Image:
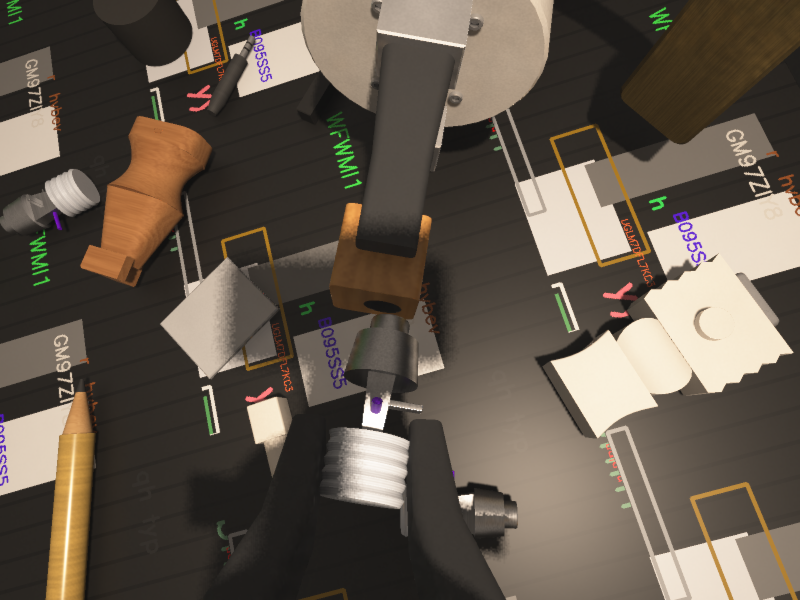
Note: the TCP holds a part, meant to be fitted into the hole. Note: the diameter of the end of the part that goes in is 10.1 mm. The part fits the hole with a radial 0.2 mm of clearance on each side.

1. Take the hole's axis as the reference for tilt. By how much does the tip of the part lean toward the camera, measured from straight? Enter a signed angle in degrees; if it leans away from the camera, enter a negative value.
-8°
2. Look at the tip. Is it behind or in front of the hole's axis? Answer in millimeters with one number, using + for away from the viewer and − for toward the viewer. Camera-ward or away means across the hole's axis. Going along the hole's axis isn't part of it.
-10.5
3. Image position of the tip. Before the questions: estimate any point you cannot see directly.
(390, 321)
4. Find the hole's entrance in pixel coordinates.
(382, 306)
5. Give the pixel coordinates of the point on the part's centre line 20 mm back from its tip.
(377, 395)
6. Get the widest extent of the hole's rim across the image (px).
37 px
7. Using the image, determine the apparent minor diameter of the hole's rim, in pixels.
10 px
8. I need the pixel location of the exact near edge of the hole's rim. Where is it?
(383, 301)
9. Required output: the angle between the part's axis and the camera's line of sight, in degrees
67°
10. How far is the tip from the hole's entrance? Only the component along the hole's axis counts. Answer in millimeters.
6.7 mm
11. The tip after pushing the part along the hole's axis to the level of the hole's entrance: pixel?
(394, 297)
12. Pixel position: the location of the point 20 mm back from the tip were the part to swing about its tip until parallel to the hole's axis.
(378, 397)
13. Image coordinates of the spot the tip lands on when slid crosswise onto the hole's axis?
(378, 329)
